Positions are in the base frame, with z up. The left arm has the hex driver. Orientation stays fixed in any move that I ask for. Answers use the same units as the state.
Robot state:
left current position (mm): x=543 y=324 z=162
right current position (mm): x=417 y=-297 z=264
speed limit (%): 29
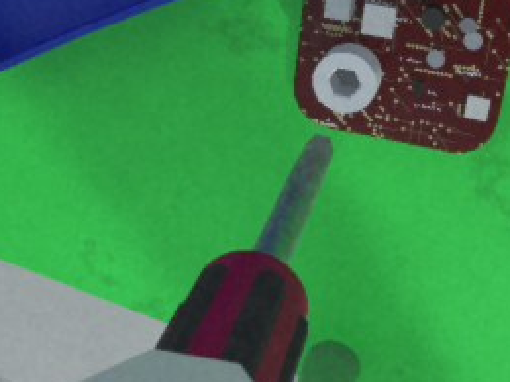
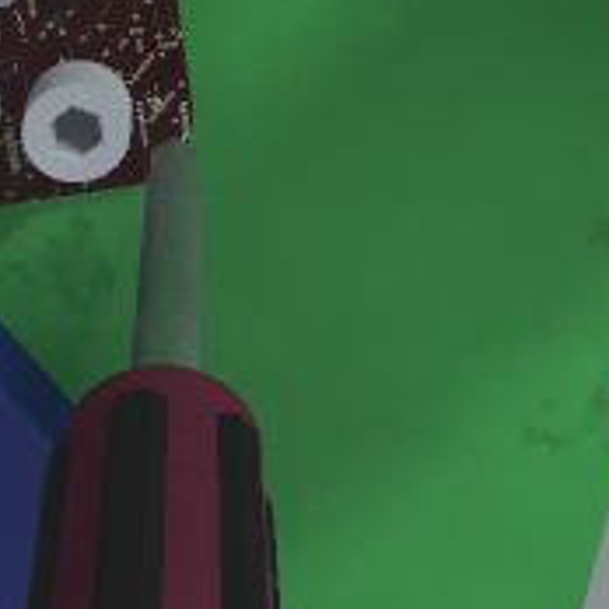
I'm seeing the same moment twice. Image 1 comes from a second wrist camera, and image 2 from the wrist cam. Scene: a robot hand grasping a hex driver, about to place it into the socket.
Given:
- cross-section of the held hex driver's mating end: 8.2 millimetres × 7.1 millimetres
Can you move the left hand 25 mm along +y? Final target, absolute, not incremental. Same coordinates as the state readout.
x=543 y=349 z=162
